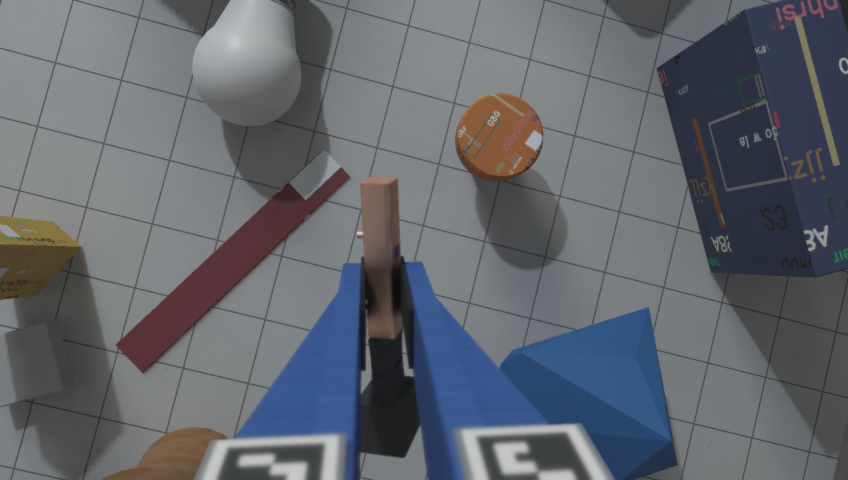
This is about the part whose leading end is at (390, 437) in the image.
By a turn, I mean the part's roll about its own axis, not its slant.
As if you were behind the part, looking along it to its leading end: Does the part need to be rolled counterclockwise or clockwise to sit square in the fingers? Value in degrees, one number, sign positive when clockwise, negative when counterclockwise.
-19
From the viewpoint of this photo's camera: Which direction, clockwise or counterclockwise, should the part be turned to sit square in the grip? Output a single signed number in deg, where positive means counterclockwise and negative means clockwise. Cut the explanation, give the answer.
19
